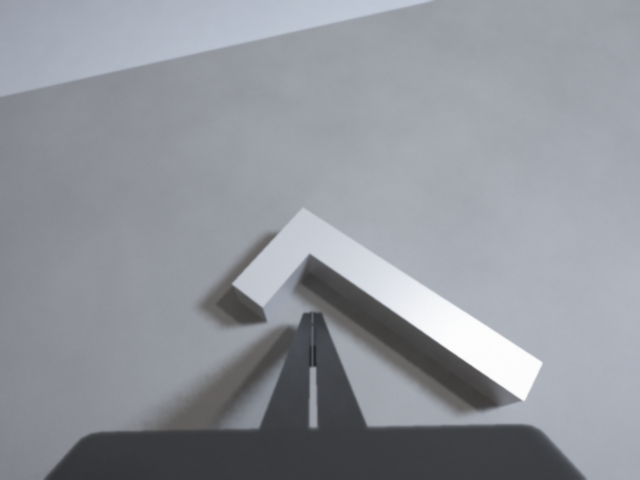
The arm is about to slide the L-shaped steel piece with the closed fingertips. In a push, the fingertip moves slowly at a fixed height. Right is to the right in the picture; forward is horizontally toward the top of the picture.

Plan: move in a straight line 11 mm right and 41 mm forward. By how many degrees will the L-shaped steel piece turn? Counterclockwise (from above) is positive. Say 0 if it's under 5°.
-18
